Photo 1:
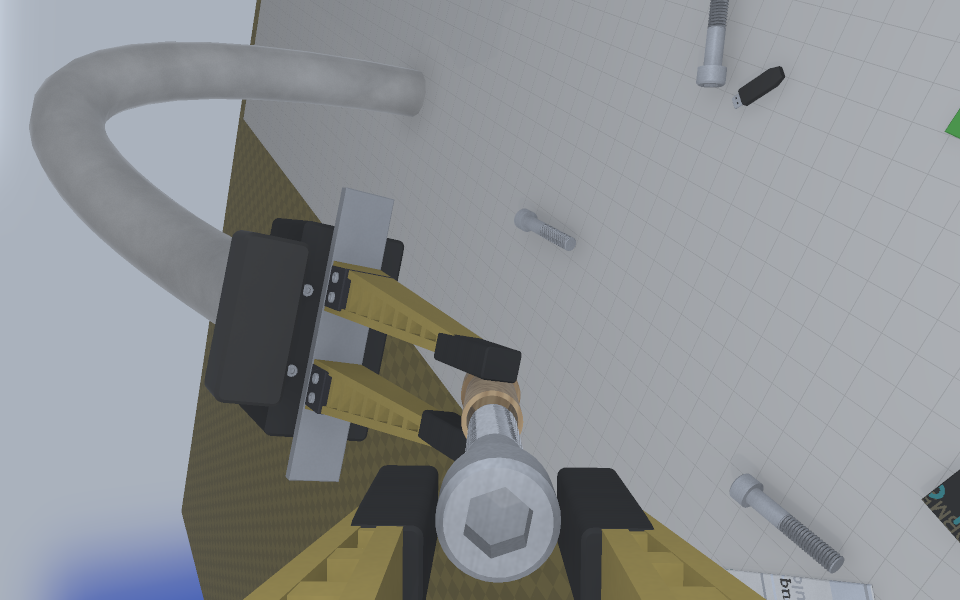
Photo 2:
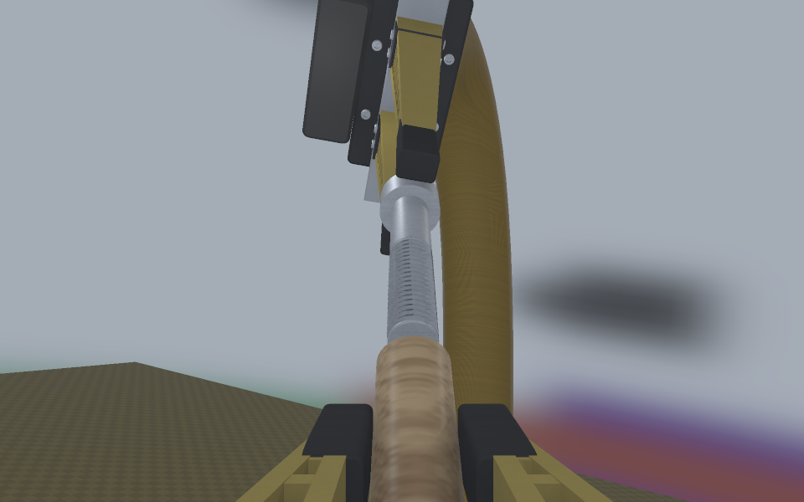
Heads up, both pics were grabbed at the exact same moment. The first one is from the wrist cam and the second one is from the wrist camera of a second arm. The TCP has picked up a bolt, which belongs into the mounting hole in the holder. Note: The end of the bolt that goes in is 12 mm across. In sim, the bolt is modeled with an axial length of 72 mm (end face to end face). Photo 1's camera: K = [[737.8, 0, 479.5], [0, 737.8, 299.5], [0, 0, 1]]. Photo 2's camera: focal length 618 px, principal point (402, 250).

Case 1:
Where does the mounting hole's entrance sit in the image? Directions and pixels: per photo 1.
(492, 421)
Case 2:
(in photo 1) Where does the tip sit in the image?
(492, 427)
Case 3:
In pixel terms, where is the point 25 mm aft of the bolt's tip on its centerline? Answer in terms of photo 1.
(493, 450)
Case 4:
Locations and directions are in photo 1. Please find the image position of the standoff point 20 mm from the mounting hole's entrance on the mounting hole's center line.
(493, 437)
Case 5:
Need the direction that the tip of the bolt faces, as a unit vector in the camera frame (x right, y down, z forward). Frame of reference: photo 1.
[0.01, -0.02, 1.00]
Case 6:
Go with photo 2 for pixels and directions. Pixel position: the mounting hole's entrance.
(413, 364)
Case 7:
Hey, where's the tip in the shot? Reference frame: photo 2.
(413, 341)
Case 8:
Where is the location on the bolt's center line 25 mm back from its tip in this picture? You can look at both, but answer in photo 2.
(411, 278)
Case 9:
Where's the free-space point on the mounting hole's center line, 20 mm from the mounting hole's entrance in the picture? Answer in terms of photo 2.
(412, 308)
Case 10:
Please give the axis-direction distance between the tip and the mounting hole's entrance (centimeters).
0.8
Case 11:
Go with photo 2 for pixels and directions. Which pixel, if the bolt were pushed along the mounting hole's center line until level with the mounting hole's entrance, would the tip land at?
(413, 364)
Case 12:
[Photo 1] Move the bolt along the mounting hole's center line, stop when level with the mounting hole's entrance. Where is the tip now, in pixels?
(492, 421)
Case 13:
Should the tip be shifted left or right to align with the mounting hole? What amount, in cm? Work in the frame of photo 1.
0.0 cm
